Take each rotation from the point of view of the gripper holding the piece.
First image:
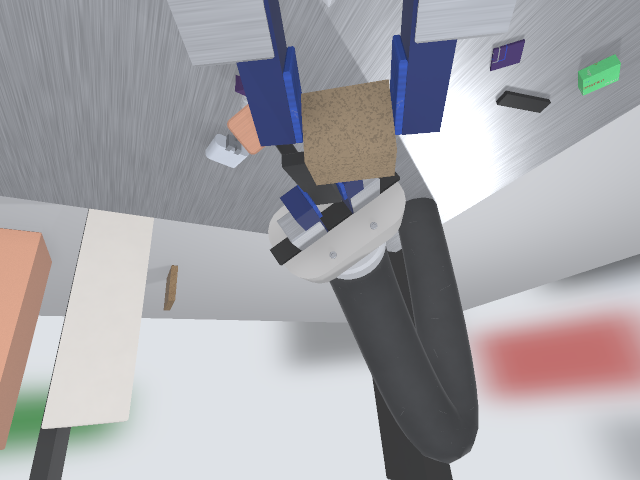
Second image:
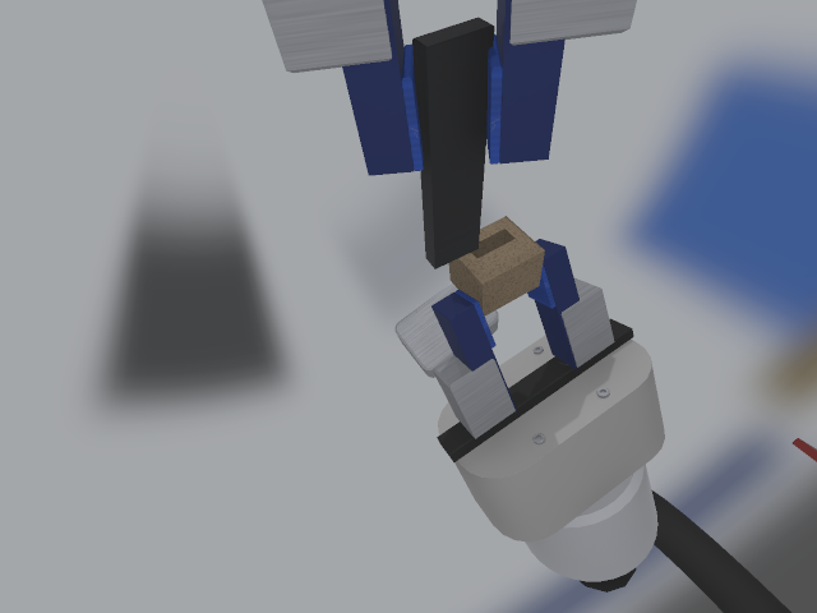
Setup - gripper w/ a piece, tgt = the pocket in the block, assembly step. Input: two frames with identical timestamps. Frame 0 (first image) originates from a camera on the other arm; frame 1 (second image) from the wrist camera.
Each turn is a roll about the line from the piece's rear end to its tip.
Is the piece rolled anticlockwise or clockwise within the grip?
Anticlockwise
